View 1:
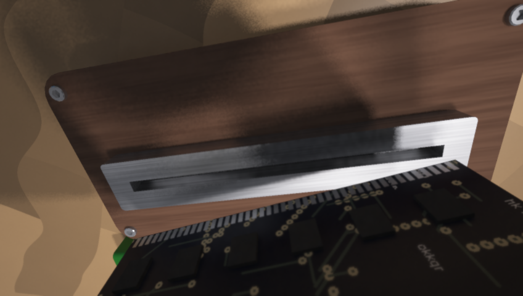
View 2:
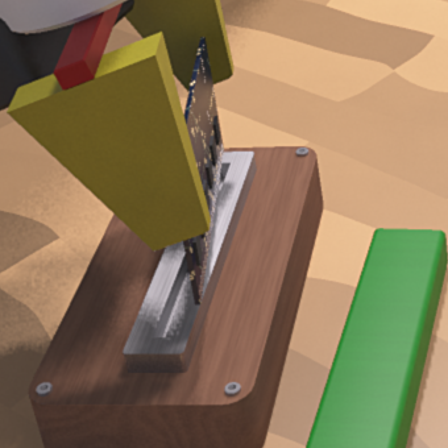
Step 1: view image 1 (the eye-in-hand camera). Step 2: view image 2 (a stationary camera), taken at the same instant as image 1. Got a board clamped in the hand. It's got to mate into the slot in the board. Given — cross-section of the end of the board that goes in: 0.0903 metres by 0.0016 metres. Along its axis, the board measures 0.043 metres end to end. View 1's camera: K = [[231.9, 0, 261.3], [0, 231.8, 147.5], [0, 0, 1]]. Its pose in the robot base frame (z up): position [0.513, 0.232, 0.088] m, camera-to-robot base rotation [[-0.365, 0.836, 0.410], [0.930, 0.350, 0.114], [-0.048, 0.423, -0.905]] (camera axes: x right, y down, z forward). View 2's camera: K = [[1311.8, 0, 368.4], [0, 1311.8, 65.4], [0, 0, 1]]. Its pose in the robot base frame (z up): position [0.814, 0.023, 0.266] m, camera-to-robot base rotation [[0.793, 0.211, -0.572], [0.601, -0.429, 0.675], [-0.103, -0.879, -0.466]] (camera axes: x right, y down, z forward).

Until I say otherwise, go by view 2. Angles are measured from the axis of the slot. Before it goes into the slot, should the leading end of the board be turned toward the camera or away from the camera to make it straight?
away

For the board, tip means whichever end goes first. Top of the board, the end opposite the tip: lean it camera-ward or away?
Camera-ward

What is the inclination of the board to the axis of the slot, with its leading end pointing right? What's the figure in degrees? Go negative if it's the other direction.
-1

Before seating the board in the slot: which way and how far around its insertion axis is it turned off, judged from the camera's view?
counterclockwise 8°

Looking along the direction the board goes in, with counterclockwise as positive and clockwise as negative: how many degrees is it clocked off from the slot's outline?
8°

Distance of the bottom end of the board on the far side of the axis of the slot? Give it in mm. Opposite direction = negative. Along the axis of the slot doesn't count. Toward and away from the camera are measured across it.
-2

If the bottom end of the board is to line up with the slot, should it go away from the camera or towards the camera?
Away

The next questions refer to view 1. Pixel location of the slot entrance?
(275, 170)

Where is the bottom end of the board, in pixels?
(280, 204)

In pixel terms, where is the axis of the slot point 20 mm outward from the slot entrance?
(276, 217)

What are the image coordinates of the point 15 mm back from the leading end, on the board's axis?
(285, 248)

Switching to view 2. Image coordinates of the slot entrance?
(195, 241)

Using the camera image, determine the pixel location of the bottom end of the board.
(211, 219)

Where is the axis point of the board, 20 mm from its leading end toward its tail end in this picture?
(201, 164)

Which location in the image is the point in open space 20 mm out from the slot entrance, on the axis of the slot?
(184, 188)

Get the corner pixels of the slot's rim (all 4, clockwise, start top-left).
(220, 163), (230, 162), (165, 337), (152, 337)

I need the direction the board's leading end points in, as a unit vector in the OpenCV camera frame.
[0.10, 0.90, 0.43]

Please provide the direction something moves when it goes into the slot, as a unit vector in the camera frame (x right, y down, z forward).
[0.10, 0.88, 0.47]

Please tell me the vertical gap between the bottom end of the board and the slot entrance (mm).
8

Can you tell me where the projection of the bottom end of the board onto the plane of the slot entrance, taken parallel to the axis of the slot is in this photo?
(215, 240)

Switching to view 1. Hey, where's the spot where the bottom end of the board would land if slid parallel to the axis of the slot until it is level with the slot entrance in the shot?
(279, 187)

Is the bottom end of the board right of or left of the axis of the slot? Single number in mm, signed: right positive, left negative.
1

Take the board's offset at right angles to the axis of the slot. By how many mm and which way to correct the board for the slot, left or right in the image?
1 mm left

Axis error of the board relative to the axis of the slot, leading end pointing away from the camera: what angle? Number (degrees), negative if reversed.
0

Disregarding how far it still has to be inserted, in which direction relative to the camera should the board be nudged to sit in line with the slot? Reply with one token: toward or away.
toward

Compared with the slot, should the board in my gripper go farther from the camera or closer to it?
It should go closer to the camera.
